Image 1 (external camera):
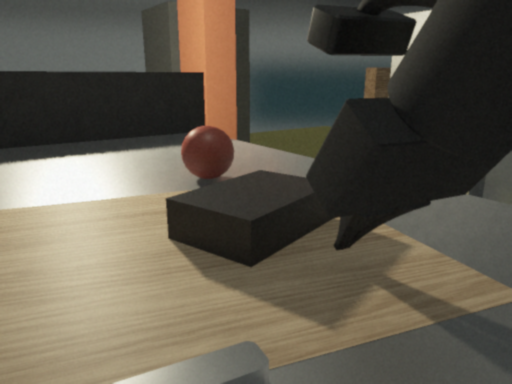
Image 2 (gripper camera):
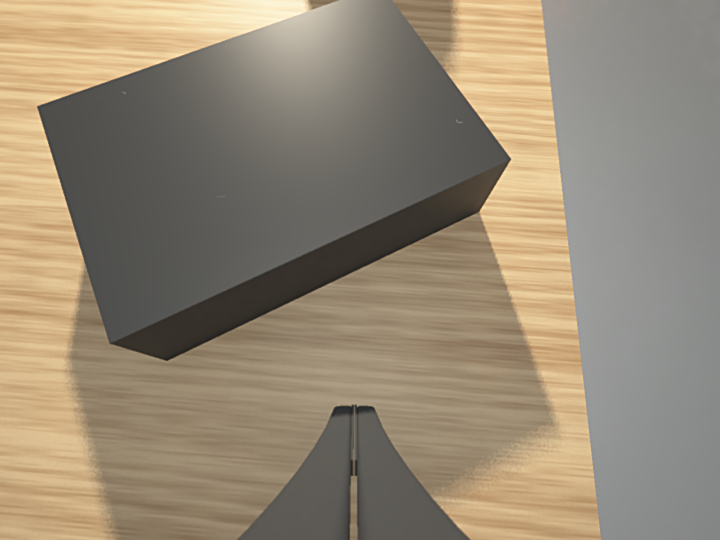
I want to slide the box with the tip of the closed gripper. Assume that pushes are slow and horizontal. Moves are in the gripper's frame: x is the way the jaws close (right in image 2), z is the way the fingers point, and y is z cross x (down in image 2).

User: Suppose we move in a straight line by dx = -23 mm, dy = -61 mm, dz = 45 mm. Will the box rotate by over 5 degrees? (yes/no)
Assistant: no

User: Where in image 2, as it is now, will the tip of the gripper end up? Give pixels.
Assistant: (294, 204)

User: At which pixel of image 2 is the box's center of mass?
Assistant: (279, 164)

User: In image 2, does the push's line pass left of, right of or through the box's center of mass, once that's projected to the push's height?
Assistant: Through it

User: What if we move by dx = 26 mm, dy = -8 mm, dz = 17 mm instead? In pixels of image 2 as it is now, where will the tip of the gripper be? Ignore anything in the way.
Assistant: (426, 364)

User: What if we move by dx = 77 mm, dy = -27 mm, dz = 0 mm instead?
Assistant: (603, 337)
